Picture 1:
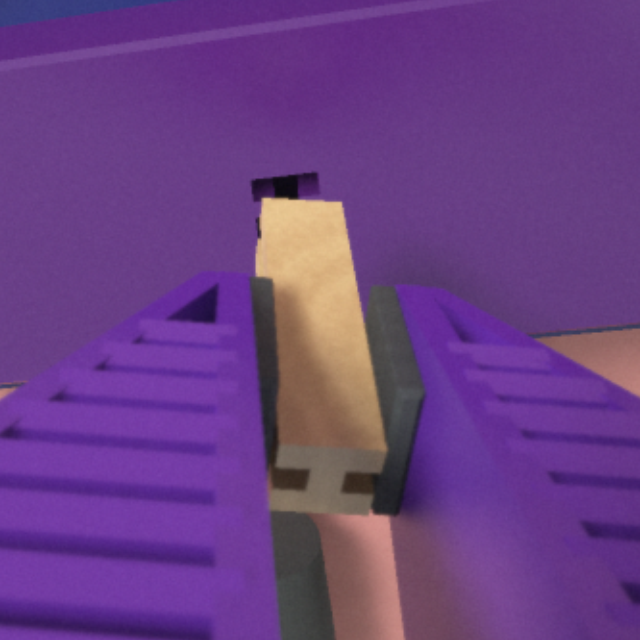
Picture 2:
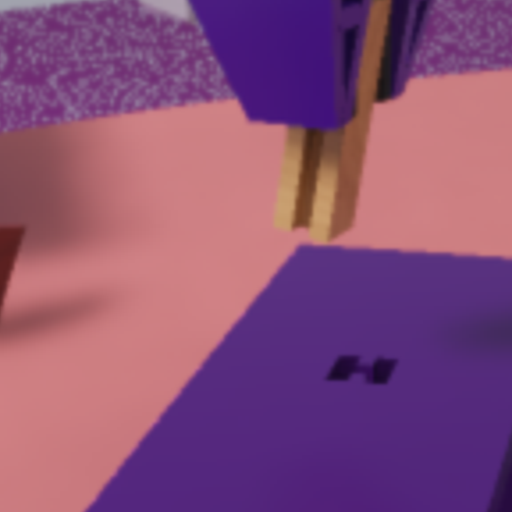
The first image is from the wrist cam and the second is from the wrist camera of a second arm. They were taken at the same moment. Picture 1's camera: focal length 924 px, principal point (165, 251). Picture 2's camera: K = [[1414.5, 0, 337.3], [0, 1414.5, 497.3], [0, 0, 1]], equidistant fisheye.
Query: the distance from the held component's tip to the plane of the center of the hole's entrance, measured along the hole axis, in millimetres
18 mm
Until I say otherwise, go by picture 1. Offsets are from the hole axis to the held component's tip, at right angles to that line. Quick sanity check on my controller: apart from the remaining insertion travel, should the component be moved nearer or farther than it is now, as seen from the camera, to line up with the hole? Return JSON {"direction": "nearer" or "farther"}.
{"direction": "farther"}
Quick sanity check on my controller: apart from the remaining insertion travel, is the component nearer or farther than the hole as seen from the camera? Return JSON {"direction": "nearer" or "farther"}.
{"direction": "nearer"}
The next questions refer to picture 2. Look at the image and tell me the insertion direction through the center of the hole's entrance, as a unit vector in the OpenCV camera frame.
[0.02, 0.87, 0.49]
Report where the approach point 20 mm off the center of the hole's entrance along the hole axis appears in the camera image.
(359, 218)
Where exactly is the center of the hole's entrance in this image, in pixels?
(362, 369)
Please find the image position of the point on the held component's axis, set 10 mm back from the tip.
(325, 150)
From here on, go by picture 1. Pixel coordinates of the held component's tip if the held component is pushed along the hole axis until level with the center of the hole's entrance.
(288, 158)
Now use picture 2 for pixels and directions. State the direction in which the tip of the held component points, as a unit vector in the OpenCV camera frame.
[-0.15, 0.84, 0.53]
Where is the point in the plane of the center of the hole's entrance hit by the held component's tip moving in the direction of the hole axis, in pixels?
(318, 363)
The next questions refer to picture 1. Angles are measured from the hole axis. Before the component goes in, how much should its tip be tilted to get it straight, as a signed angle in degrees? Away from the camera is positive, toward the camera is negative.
+10°
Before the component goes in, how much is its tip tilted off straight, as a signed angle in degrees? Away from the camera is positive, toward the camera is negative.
-10°
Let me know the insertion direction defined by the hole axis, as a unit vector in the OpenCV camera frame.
[0.07, -0.47, 0.88]
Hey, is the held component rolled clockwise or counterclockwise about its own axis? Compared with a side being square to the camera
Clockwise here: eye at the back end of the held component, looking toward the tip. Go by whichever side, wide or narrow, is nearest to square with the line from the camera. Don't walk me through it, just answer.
clockwise
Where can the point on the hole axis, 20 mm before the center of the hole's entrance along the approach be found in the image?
(297, 293)
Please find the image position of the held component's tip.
(297, 231)
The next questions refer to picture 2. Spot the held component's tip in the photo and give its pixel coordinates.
(313, 226)
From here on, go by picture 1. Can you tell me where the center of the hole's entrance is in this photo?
(287, 206)
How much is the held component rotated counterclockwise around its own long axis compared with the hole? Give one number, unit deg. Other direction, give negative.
-12
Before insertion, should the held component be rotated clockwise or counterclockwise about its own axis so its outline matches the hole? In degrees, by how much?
counterclockwise, 12 degrees
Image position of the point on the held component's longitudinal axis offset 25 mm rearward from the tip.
(320, 432)
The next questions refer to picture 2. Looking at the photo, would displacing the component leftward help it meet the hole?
No
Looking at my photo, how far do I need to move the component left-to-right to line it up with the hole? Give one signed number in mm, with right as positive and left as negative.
+6 mm
